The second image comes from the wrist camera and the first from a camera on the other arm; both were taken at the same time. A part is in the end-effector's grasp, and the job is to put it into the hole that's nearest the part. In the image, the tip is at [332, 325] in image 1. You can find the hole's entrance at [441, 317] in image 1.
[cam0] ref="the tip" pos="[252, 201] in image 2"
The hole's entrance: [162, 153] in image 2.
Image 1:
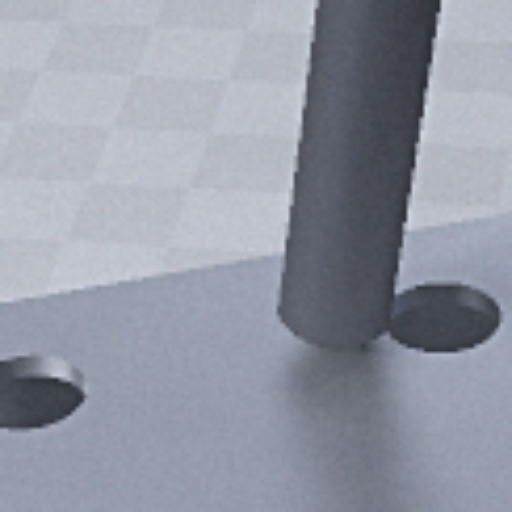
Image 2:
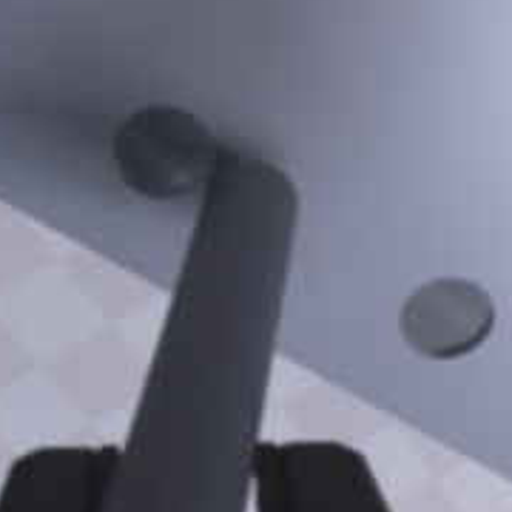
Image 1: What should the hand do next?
Tilt the part's rear end 8.3° to the left and 3.8° toward the viewer, pivoting on its tip. Move the part 10 mm to the right and 4 mm away from the viewer. Then slide it straight in.
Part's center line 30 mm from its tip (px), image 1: [373, 37]
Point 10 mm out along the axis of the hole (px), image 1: [441, 230]
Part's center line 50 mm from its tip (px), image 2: [194, 433]
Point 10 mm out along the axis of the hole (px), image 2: [162, 192]
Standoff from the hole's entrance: 2 mm
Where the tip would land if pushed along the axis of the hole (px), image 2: [251, 192]
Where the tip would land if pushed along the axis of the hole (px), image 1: [332, 345]
